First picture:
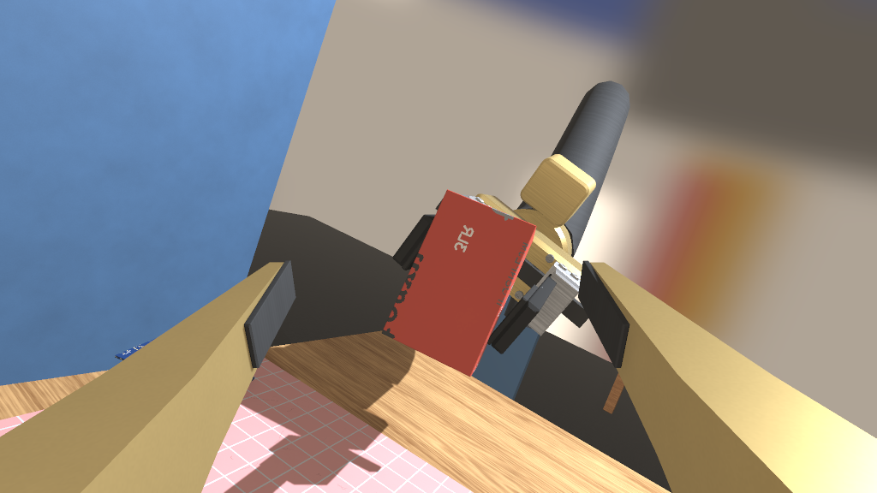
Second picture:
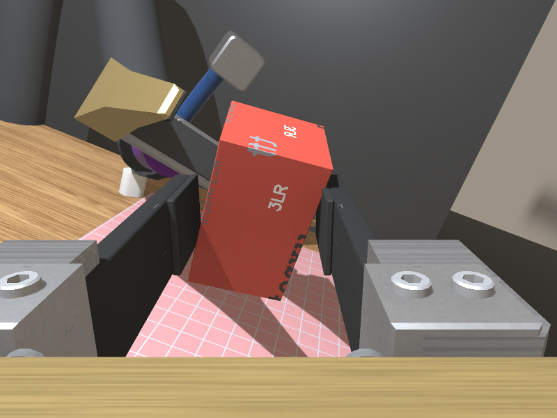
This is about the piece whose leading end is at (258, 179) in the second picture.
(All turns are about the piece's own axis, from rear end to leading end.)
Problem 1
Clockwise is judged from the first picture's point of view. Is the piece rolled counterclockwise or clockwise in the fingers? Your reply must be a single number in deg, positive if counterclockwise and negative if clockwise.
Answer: 16

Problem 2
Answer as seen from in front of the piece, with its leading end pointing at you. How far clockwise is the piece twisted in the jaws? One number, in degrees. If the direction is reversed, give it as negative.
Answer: -16

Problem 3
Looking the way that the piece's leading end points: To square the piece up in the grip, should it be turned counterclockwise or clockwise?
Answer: Counterclockwise

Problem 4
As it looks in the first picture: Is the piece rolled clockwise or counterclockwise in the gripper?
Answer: Counterclockwise
